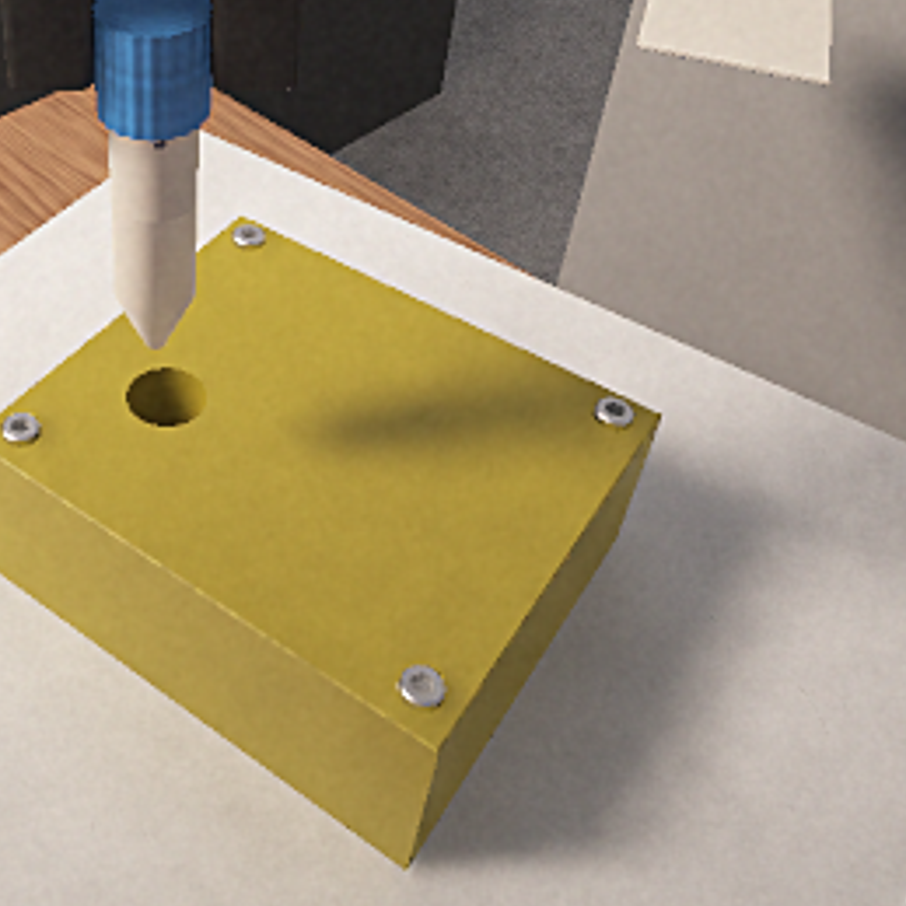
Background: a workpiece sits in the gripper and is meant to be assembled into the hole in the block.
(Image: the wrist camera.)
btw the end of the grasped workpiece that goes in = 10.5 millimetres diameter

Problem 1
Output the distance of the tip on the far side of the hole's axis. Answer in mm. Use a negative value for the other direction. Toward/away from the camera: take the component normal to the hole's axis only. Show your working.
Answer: Tip at (155, 342), hole at (166, 396)
Gap along the axis ≈ 21.7 mm
Pushed straight in, it lands at (155, 452)
Its miss has a component of 55.7 px closer to the camera
Scale that way ≈ 5.07 px/mm
Offset = 55.7 / 5.07 = 11.0 mm
So: -11.0
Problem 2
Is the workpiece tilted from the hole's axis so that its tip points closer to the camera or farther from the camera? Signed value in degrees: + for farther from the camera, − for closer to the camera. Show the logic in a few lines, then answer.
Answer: If it were straight, the workpiece would be seen about 46° from end-on
It's seen about 46° from end-on
Its tail end leans 46 - 46 = 0°
So: 0
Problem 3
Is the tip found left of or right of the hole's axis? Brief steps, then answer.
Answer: Tip at (155, 342), hole at (166, 396)
Gap along the axis ≈ 21.7 mm
Pushed straight in, it lands at (155, 452)
Its miss has a component of 10.9 px left
Scale that way ≈ 6.81 px/mm
Offset = 10.9 / 6.81 = 1.6 mm
So: Left
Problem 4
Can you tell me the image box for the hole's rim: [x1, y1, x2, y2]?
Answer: [126, 367, 206, 426]
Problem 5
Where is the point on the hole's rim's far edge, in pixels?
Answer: (166, 367)
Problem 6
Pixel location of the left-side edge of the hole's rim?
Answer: (126, 396)
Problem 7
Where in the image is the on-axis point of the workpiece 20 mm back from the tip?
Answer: (154, 224)
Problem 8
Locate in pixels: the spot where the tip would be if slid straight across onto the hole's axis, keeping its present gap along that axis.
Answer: (167, 287)
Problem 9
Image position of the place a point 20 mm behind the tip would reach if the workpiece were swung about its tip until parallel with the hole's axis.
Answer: (155, 224)
